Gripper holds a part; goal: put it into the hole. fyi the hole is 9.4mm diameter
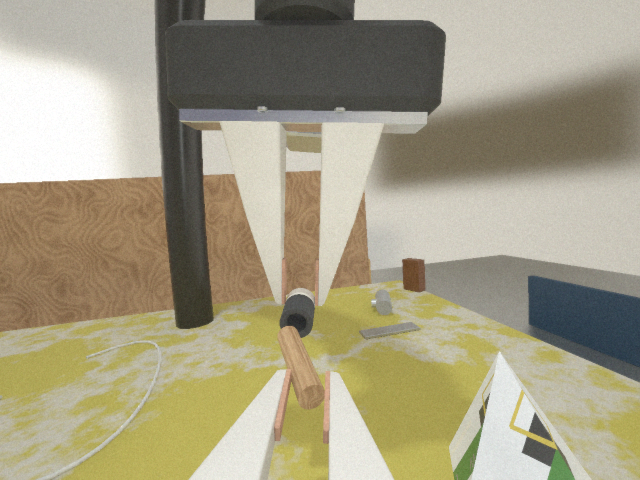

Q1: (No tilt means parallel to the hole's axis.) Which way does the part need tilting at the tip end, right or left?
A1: Right
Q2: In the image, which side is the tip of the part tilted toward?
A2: Left
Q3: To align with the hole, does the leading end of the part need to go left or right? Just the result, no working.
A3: right
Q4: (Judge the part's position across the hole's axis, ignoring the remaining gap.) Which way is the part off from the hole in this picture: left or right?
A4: left
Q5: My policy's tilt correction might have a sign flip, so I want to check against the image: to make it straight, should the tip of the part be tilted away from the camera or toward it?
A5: The tip should be tilted toward the camera.
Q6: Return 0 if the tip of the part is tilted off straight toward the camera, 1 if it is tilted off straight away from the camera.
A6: 1
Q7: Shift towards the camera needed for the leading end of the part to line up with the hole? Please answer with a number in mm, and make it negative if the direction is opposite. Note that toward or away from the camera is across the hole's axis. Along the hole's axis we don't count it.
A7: 2.2
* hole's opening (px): [296, 323]
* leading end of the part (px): [287, 335]
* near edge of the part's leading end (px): [289, 325]
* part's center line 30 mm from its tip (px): [306, 382]
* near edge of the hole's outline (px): [298, 314]
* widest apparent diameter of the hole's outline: 21 px
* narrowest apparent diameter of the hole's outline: 18 px
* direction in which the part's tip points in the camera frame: [-0.31, -0.24, 0.92]
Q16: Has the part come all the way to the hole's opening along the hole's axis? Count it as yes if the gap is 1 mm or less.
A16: no
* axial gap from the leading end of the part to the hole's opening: 6.8 mm
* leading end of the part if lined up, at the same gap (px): [294, 332]
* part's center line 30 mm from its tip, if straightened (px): [274, 386]
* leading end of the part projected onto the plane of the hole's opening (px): [289, 326]
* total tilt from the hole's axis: 20°
